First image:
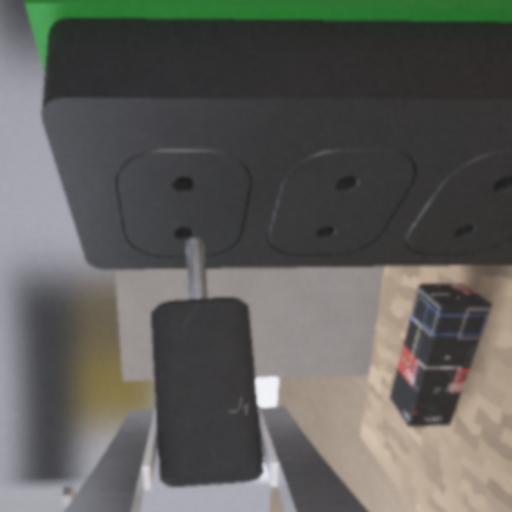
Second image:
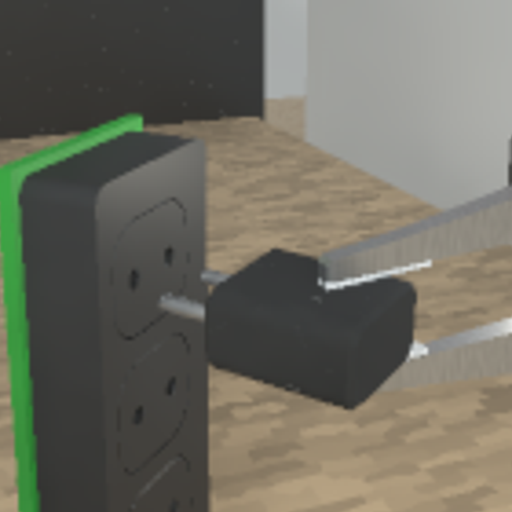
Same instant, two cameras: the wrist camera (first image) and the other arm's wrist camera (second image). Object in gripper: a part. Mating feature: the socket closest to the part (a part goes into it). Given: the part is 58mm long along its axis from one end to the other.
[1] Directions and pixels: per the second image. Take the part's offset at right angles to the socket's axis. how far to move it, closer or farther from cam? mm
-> farther, 2.8 mm
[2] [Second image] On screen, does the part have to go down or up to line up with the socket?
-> Up
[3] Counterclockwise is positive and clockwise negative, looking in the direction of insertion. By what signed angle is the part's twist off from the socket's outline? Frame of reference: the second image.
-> +3°
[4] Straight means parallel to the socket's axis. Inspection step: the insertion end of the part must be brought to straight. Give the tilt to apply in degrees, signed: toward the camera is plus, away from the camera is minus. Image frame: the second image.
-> 6°
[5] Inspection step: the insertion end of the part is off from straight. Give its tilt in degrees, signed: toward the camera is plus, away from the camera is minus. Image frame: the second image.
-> -6°
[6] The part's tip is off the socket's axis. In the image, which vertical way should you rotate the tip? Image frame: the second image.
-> Down
